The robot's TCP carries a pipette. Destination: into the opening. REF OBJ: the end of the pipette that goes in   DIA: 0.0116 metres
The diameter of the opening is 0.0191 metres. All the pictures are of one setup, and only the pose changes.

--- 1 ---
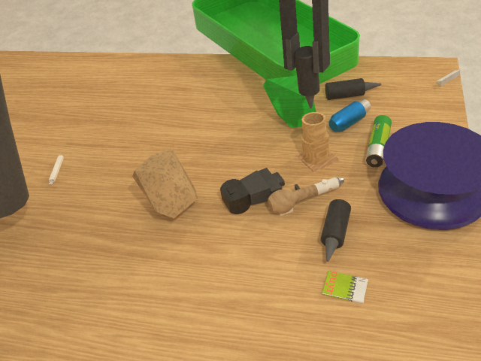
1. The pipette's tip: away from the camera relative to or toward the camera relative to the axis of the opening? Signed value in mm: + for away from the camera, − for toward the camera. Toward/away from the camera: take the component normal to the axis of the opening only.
2
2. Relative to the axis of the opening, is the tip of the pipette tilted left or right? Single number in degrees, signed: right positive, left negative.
1
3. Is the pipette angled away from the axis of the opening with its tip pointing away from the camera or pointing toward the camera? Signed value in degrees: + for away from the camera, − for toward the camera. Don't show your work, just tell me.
5

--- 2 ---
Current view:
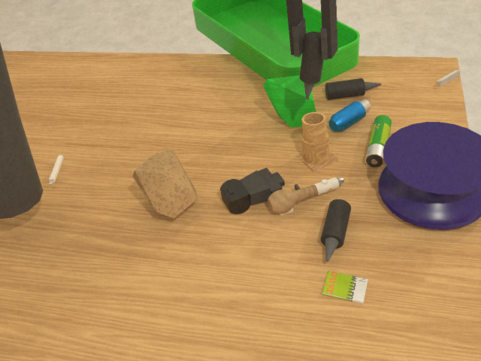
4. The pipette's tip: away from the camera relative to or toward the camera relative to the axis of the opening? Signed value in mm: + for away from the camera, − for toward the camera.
2
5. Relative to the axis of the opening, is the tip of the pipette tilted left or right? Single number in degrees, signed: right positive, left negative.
-11
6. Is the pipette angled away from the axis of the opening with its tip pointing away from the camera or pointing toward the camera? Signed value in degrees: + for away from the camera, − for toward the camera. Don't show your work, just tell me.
-4
